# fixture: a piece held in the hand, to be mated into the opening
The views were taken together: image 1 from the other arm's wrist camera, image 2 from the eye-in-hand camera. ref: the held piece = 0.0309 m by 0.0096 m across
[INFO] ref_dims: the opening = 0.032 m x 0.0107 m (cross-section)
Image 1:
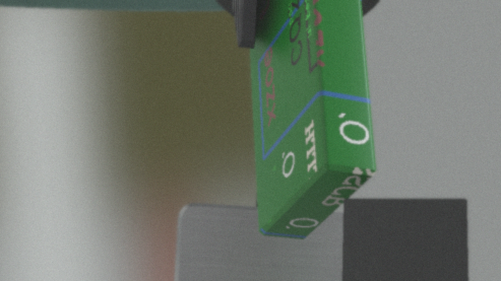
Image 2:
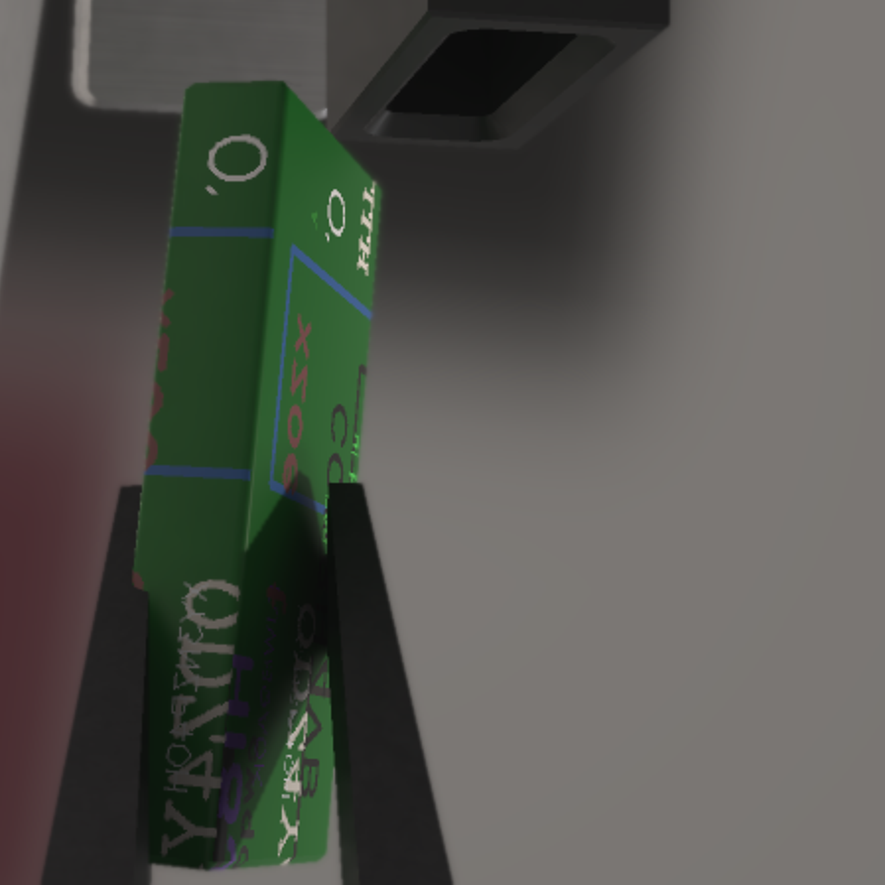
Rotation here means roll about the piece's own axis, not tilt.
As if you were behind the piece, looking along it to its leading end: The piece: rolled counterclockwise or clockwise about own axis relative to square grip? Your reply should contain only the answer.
Counterclockwise
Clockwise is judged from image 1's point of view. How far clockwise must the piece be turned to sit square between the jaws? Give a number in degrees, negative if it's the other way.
-19
